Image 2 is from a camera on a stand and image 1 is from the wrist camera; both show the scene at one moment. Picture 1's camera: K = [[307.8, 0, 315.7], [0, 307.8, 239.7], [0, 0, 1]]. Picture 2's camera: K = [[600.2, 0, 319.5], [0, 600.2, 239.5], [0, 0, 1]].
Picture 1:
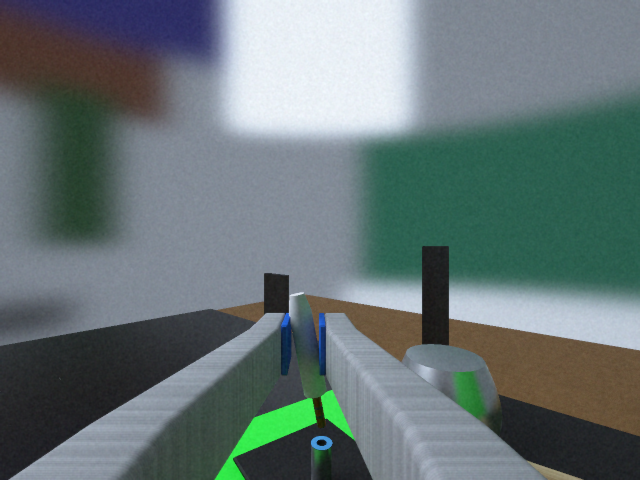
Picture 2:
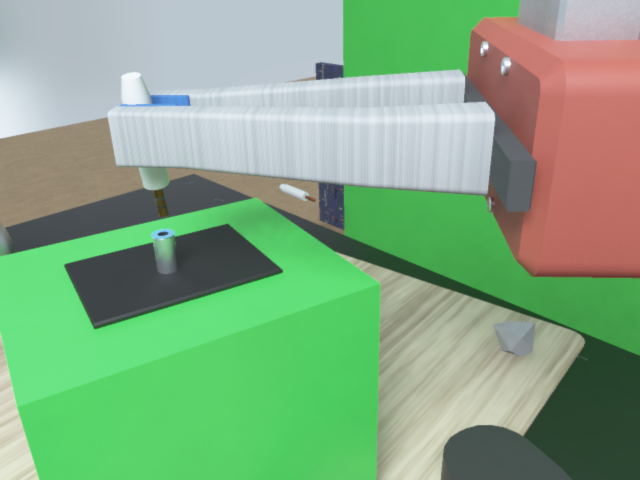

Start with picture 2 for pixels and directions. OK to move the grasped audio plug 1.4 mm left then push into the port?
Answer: No. Tilt the grasped audio plug's back end 4° right and 10° to the far side, pivoting on its bottom. Then make that move, and slide it straight in.
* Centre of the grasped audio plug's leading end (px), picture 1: (322, 426)
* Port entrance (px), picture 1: (321, 442)
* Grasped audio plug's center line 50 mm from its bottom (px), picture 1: (298, 303)
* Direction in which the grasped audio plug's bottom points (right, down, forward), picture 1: [0.19, 0.98, -0.01]
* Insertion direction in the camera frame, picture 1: [0.00, 1.00, 0.00]
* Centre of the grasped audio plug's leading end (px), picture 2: (164, 215)
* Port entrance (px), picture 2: (162, 233)
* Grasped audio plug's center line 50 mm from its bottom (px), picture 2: (133, 87)
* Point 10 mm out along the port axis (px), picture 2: (159, 209)
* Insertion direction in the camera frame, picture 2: [0.02, 0.90, 0.43]
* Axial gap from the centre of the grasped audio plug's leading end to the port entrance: 7.4 mm
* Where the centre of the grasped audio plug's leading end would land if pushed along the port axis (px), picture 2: (166, 233)
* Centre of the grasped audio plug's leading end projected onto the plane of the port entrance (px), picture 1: (322, 445)
